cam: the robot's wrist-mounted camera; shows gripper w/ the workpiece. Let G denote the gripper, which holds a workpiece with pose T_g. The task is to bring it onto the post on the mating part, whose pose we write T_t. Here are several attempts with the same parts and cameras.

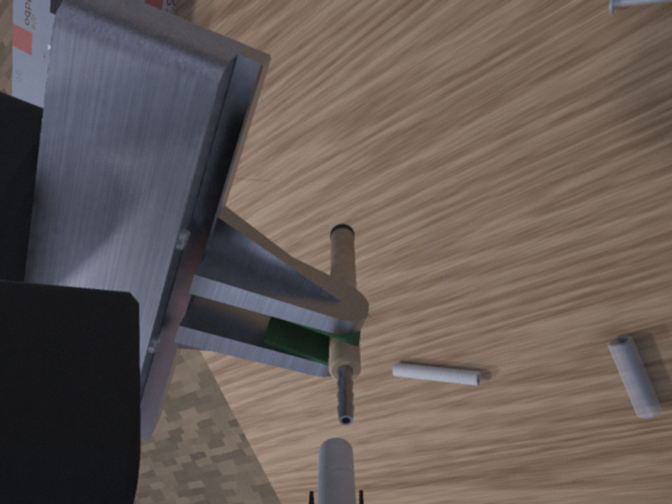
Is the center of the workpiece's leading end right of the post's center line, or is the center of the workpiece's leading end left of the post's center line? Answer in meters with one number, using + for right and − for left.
-0.0022

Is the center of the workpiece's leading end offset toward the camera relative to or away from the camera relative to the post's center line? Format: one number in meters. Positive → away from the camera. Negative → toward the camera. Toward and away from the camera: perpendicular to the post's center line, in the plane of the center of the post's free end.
-0.0024

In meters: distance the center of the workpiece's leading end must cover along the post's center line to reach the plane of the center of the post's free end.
0.0104 m

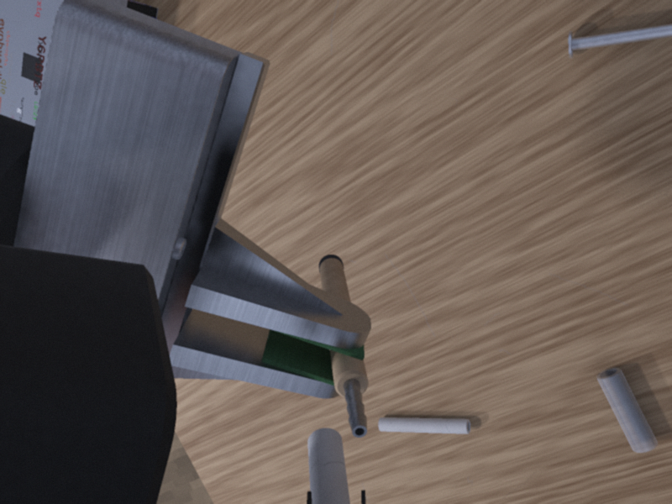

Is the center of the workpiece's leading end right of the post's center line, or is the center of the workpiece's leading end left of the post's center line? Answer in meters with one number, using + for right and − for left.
-0.0075

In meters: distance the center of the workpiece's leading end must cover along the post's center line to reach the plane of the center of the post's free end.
0.0015 m

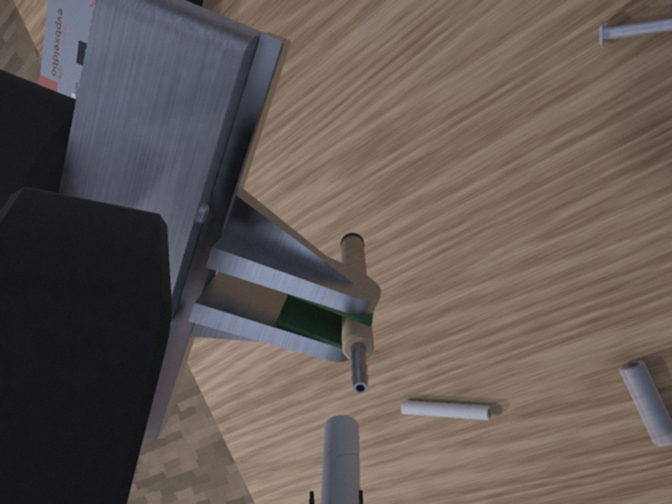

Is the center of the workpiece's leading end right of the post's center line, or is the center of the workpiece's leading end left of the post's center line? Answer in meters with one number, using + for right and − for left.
-0.0043

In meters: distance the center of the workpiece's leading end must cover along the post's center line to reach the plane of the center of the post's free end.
0.0126 m

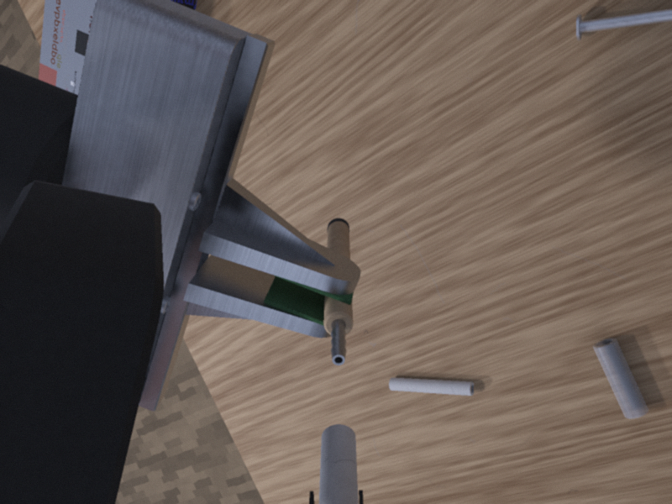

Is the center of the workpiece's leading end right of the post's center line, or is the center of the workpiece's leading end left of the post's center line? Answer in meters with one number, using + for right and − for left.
0.0000

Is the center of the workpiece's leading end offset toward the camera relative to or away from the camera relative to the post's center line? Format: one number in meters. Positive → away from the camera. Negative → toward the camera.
0.0000

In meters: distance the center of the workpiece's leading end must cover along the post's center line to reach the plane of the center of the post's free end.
0.0267 m

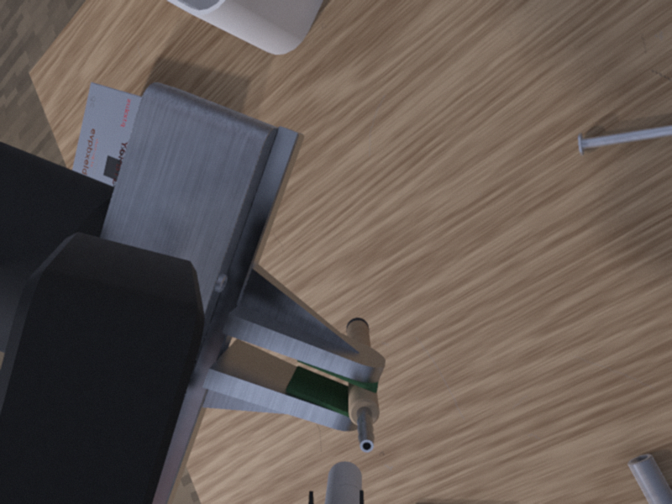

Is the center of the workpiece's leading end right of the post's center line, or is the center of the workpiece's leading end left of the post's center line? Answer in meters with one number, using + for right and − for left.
-0.0051

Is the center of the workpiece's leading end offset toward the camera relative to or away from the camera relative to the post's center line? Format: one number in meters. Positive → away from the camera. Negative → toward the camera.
-0.0011

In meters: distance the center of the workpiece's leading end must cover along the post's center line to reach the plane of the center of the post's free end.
0.0139 m

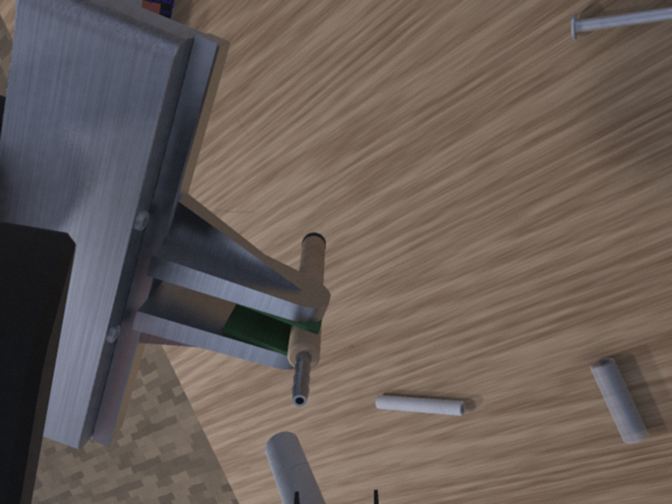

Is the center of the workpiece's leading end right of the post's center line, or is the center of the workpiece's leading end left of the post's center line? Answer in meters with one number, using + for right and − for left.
-0.0028

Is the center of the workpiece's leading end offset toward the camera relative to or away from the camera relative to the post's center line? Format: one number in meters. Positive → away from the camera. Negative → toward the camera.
0.0026

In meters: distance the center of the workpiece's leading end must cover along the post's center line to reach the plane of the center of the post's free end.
0.0111 m

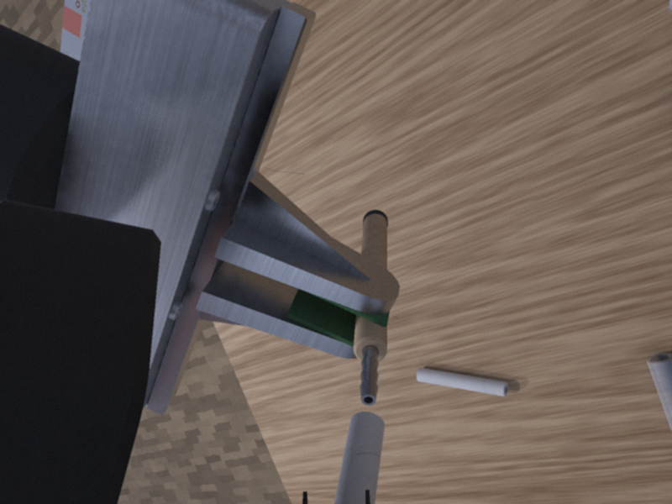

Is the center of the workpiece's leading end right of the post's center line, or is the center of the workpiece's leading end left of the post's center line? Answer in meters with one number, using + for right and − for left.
0.0000

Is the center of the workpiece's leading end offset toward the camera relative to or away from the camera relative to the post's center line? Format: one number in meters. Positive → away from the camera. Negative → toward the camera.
-0.0001

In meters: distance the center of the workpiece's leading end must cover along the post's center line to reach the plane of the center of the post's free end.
0.0065 m

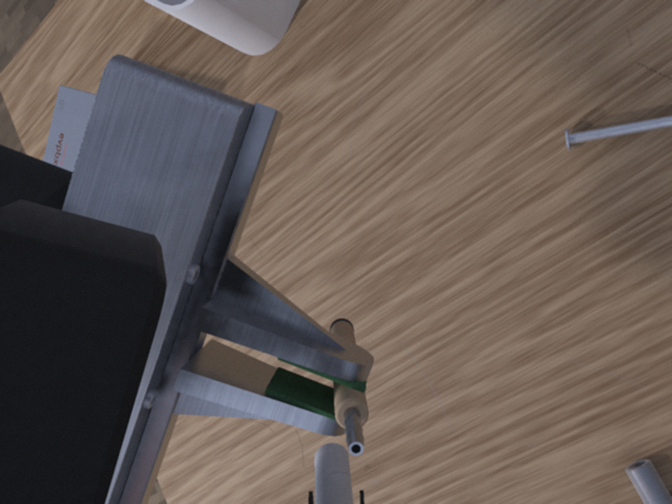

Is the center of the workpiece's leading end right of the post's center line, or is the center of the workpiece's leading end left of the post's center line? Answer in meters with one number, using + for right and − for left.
-0.0052

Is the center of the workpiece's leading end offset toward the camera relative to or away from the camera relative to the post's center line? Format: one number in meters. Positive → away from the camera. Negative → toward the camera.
0.0011

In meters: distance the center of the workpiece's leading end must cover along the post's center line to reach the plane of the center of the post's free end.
0.0004 m
